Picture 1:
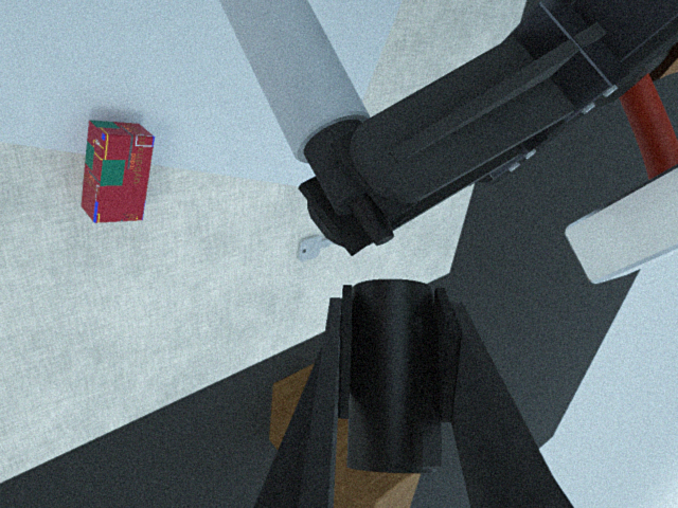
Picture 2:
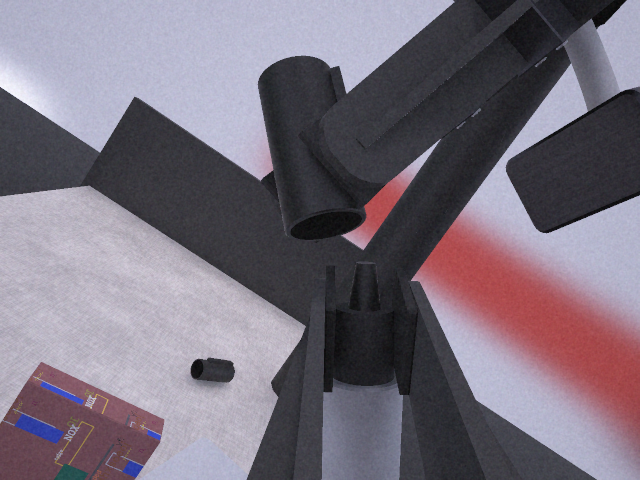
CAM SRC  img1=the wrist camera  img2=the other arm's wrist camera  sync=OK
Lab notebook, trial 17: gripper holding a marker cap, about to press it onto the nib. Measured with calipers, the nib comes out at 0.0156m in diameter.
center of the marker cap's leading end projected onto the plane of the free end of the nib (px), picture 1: (376, 255)
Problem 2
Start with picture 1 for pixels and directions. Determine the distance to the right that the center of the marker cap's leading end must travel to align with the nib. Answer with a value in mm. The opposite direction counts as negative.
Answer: 3
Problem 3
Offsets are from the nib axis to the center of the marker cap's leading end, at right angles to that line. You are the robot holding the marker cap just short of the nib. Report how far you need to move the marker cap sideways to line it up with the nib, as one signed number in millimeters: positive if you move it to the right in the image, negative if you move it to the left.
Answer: +3 mm
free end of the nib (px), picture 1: (385, 240)
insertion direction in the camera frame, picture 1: [-0.42, -0.87, 0.25]
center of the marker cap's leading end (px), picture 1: (392, 287)
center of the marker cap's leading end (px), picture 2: (326, 226)
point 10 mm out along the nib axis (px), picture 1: (405, 280)
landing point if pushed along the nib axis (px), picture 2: (325, 263)
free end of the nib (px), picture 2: (366, 262)
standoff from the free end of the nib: 9 mm
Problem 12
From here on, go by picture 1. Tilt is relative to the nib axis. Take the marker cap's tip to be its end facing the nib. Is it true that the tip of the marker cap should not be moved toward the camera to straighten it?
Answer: No
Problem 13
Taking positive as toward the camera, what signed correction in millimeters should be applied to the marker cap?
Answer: +10 mm
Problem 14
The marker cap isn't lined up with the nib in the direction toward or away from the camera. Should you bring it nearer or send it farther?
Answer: Nearer
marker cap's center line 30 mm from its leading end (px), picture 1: (391, 420)
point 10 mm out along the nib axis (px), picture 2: (367, 220)
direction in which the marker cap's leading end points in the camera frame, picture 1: [0.04, -0.96, 0.28]
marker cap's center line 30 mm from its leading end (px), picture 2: (302, 114)
